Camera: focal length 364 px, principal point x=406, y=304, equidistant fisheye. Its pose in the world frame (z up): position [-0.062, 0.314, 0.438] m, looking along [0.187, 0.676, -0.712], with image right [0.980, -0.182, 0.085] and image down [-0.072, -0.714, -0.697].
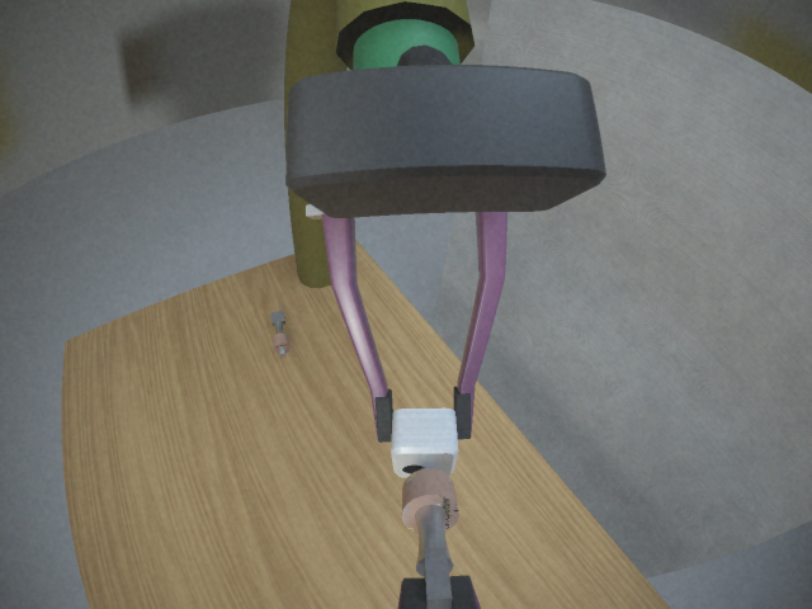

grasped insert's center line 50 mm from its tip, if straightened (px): x=428, y=572
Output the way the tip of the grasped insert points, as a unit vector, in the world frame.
[0.20, 0.76, -0.62]
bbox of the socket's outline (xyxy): [402, 465, 426, 473]
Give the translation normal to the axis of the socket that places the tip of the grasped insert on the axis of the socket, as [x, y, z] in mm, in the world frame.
[-6.3, 1.3, -0.6]
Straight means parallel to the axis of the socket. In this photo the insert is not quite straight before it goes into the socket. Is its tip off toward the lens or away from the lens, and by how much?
Away from the lens, 34°
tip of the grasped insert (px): x=427, y=474
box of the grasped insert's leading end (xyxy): [417, 466, 436, 482]
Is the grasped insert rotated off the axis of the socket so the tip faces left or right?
left
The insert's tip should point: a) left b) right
b
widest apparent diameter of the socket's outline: 24 px
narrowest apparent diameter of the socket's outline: 9 px
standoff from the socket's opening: 3 mm
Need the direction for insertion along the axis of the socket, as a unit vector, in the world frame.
[0.20, 0.98, -0.07]
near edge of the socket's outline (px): x=413, y=465
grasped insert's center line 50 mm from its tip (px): x=432, y=543
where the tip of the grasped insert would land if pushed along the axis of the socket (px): x=427, y=469
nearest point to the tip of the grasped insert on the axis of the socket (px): x=414, y=474
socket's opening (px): x=414, y=469
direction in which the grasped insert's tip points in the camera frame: [0.01, -0.13, 0.99]
